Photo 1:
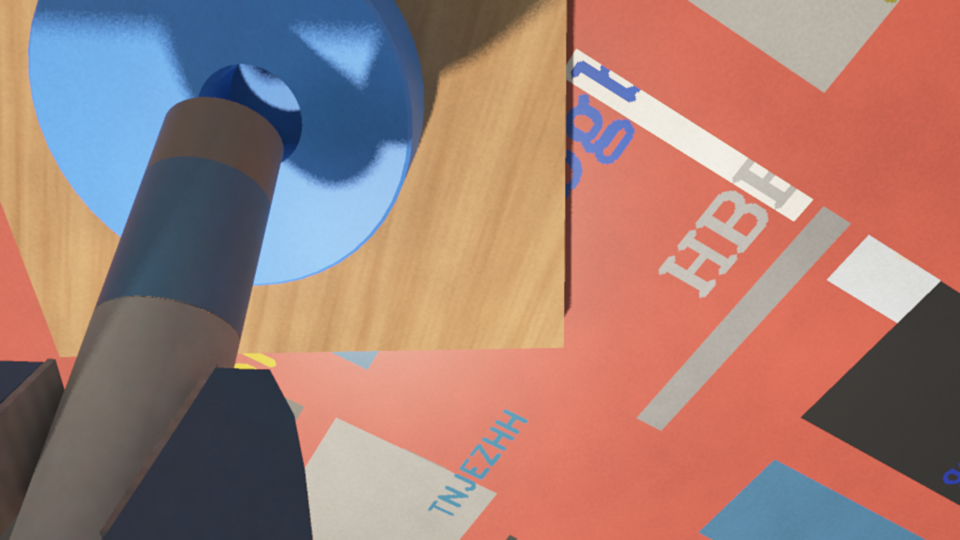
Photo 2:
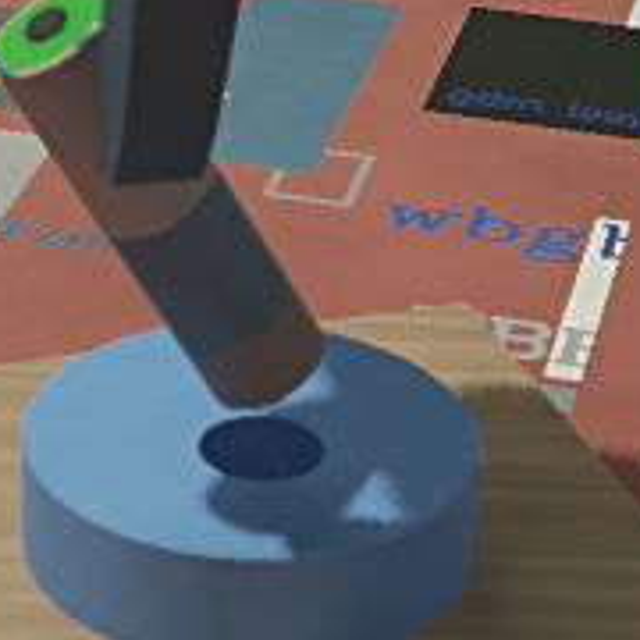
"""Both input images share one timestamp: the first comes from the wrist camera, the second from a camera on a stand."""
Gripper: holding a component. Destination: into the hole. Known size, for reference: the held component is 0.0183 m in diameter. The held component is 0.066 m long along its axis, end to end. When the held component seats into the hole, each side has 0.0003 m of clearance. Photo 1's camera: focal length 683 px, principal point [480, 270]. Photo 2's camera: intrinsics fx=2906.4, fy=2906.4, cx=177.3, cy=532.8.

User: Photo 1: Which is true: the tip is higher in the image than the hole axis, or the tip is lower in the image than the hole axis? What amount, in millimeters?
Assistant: 0 mm
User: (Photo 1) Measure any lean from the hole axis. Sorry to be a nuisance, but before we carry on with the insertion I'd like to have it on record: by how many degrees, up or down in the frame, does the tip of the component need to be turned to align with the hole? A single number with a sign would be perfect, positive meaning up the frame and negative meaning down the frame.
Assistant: -31°
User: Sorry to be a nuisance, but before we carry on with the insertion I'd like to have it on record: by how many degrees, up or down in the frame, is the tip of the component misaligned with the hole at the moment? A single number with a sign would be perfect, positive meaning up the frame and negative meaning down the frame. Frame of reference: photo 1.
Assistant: +31°
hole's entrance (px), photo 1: [249, 118]
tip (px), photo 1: [225, 138]
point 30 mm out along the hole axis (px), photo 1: [176, 171]
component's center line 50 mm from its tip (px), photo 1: [135, 444]
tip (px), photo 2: [269, 366]
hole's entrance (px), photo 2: [261, 447]
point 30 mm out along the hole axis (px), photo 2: [270, 266]
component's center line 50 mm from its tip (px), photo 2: [103, 111]
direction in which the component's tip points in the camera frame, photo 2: [0.47, 0.65, 0.60]
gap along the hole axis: 14 mm
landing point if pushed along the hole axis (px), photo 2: [265, 450]
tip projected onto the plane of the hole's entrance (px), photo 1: [254, 116]
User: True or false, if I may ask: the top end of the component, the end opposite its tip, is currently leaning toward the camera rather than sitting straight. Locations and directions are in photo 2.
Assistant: True
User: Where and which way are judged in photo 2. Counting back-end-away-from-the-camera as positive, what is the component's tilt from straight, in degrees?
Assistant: -12 degrees
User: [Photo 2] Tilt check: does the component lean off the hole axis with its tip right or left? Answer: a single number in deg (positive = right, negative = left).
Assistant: 29
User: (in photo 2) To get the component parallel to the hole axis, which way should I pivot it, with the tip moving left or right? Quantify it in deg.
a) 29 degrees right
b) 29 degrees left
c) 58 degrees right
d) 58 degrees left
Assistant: b
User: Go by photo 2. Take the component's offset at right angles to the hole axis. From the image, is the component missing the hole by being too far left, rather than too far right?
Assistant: No
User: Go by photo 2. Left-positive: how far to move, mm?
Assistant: 1 mm
